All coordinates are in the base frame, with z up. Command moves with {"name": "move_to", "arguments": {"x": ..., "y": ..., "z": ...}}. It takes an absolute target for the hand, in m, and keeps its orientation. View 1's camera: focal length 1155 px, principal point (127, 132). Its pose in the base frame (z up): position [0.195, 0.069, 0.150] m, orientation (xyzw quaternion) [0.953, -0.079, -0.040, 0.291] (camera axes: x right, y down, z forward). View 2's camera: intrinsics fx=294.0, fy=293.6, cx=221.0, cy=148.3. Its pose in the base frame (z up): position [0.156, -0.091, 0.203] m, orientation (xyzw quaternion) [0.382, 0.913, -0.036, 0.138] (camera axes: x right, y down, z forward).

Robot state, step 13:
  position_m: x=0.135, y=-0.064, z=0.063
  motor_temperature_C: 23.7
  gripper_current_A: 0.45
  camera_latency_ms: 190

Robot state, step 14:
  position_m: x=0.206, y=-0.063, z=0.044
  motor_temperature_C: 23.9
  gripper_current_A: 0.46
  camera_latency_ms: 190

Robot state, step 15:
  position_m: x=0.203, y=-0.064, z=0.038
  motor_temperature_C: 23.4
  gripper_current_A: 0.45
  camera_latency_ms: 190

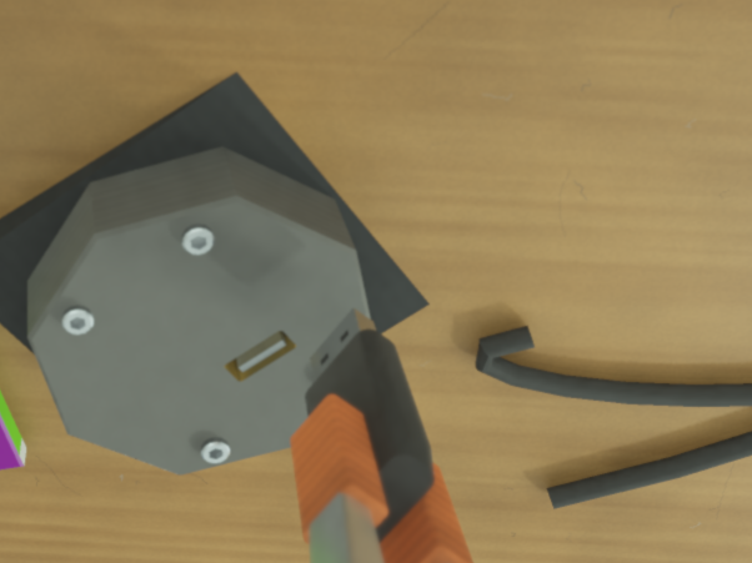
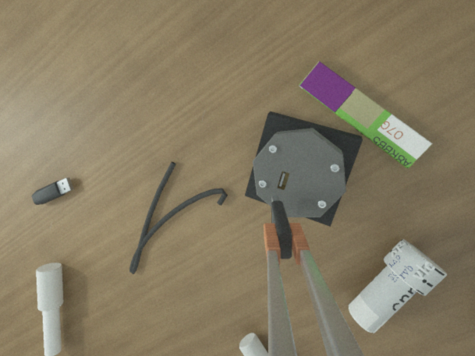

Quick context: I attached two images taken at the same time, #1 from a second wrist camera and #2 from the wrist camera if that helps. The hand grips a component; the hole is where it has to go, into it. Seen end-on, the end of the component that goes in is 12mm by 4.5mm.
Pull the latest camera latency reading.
190 ms

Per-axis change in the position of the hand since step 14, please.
x=-0.003, y=-0.001, z=-0.006

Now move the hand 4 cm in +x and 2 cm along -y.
{"name": "move_to", "arguments": {"x": 0.243, "y": -0.084, "z": 0.038}}
